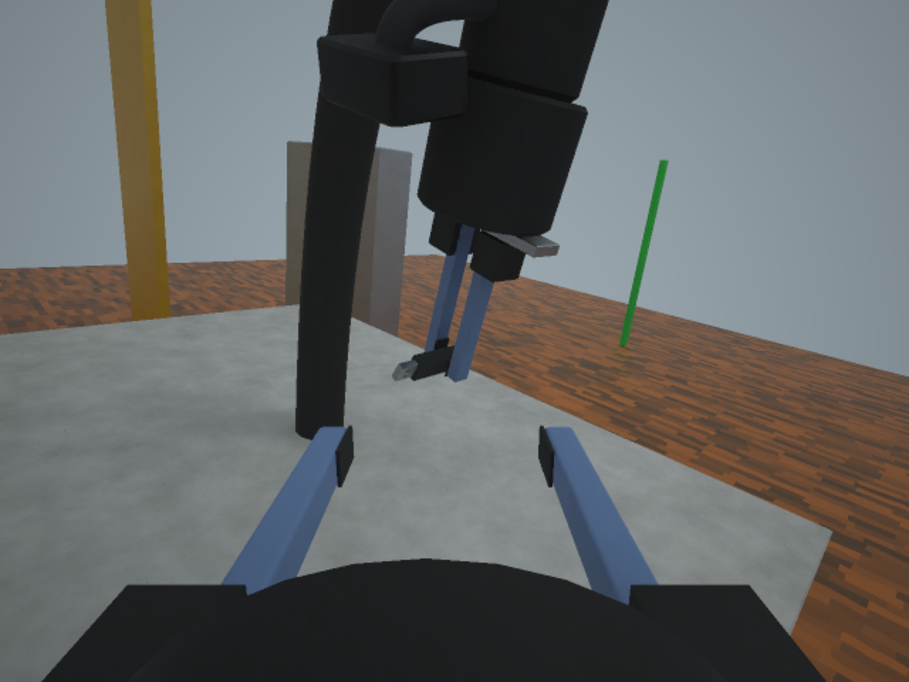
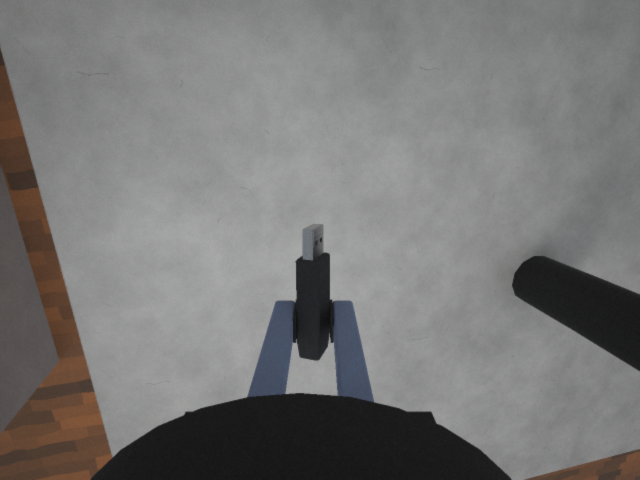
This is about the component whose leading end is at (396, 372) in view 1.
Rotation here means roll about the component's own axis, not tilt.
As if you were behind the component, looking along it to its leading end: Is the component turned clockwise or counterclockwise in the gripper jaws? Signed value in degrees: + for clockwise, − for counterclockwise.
-20
